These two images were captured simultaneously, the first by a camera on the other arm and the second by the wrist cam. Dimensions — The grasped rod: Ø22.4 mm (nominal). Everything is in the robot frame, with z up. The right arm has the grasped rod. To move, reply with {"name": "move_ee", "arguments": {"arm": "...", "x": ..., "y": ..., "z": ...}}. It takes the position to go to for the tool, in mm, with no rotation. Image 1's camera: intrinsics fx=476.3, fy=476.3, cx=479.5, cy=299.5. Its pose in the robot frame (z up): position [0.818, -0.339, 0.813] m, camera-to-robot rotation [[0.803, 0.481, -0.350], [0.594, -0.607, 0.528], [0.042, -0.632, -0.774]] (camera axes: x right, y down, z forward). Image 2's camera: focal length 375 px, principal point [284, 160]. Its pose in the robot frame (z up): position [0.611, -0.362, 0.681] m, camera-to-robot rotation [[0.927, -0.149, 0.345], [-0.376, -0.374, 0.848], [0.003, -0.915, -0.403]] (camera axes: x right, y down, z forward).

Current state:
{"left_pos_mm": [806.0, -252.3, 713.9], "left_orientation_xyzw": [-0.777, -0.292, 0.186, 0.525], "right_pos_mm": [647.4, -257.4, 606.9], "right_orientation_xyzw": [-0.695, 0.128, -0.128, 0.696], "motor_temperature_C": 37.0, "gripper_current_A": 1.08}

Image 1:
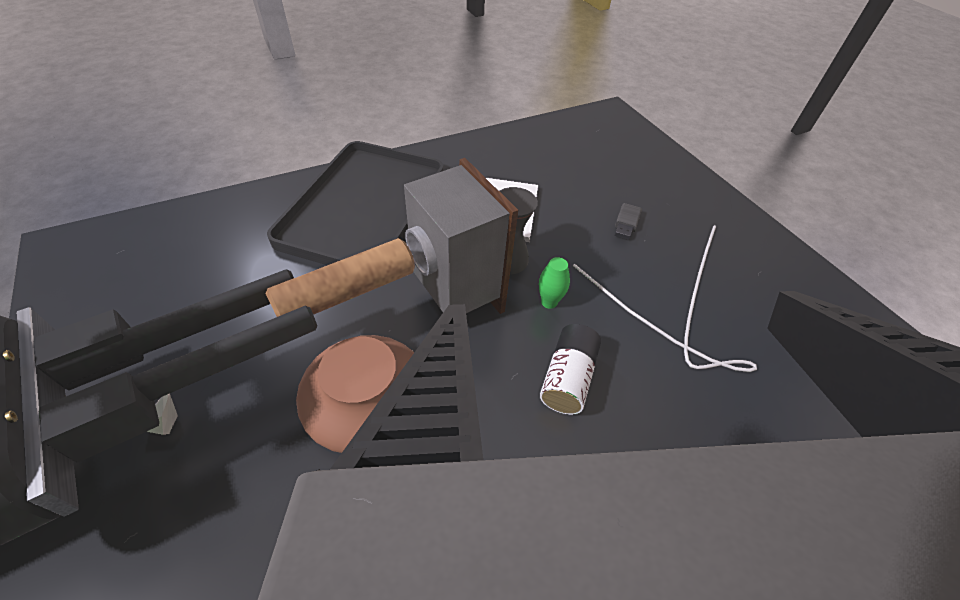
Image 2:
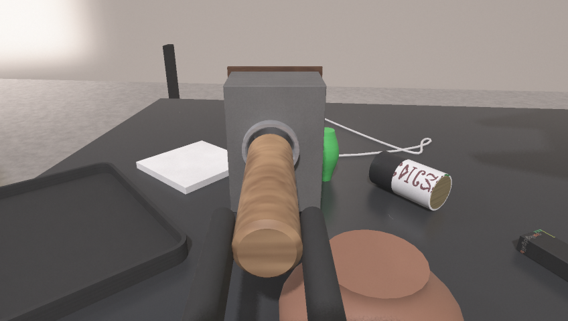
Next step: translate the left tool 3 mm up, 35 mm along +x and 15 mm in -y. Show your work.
Now at [806.0, -252.3, 713.9]
Move by [35.0, -15.0, 3.0]
x: 806.0 + 35.0 = 841.0
y: -252.3 - 15.0 = -267.3
z: 713.9 + 3.0 = 716.9
Answer: {"name": "move_ee", "arguments": {"arm": "left", "x": 841.0, "y": -267.3, "z": 716.9}}
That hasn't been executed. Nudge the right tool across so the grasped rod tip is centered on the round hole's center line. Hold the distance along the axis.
{"name": "move_ee", "arguments": {"arm": "right", "x": 647.4, "y": -257.4, "z": 605.7}}
